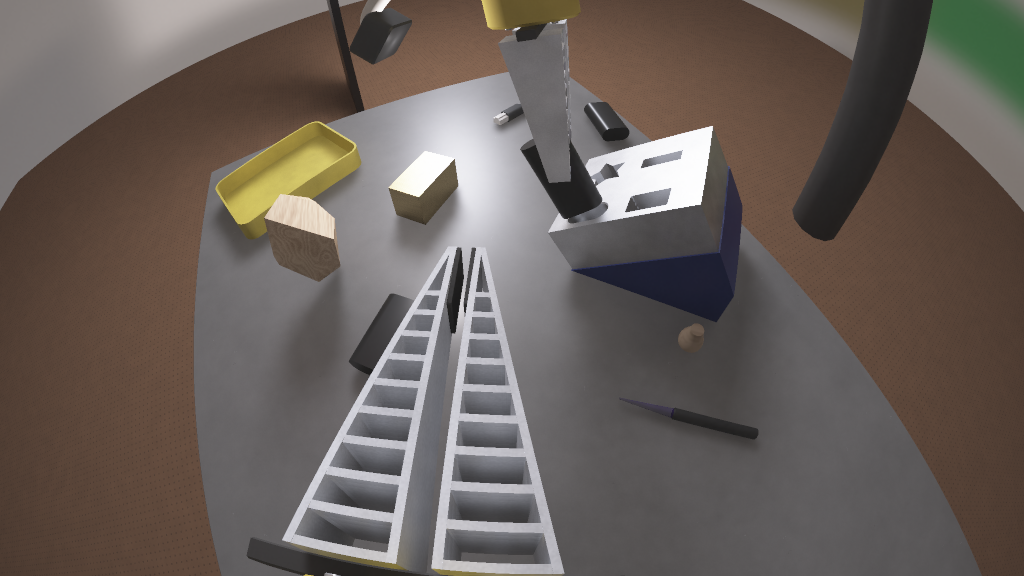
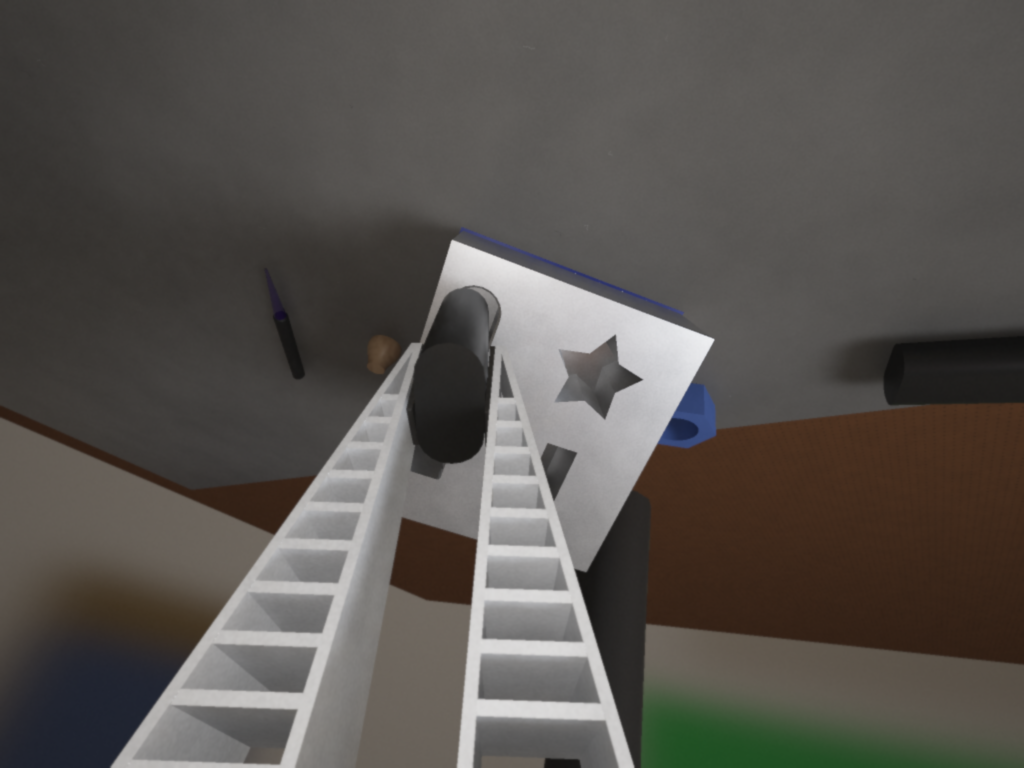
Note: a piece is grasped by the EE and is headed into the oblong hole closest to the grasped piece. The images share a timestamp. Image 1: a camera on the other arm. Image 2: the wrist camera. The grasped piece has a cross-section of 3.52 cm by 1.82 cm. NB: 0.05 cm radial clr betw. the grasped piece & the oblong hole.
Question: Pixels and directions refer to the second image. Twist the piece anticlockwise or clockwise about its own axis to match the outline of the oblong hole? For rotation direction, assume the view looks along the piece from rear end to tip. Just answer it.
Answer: Clockwise

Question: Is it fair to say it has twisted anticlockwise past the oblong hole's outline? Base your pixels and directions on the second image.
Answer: Yes

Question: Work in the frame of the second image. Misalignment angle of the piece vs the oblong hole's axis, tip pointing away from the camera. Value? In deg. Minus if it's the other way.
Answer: -1

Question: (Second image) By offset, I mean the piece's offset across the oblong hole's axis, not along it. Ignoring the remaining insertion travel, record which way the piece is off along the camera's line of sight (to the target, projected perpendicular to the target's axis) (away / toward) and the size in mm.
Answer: Toward, 1 mm

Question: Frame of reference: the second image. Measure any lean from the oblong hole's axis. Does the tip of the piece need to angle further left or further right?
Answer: Further right

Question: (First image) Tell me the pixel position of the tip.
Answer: x=581, y=207

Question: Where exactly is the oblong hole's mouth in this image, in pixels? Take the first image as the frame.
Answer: x=586, y=212

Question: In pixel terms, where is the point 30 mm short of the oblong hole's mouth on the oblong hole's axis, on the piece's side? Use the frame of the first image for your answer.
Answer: x=568, y=182

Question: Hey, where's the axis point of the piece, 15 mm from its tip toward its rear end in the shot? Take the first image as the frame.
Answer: x=573, y=192

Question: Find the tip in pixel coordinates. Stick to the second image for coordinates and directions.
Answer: x=464, y=333

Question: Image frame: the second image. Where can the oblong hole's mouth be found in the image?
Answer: x=467, y=332

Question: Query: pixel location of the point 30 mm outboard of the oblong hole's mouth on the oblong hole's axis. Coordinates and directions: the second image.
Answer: x=459, y=357

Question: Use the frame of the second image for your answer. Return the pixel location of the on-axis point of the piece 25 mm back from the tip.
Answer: x=460, y=356

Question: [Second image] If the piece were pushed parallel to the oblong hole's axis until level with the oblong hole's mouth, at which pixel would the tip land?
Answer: x=466, y=329

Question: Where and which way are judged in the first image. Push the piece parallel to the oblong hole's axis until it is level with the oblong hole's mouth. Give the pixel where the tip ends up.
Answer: x=585, y=213
